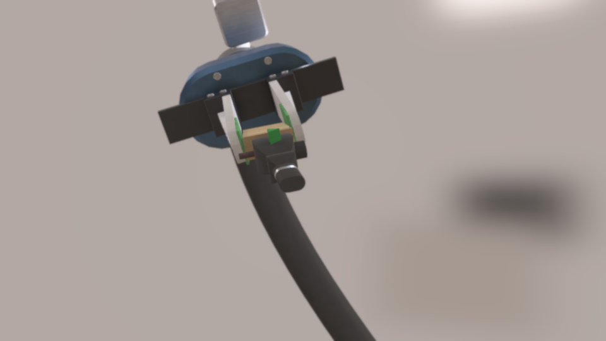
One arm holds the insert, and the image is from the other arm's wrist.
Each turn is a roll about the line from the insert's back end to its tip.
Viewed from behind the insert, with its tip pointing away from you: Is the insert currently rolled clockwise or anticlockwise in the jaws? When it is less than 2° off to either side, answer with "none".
Anticlockwise
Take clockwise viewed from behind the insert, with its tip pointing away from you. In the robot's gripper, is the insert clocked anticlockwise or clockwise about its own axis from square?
Anticlockwise
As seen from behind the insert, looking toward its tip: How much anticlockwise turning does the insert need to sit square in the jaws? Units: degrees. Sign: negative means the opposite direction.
-7
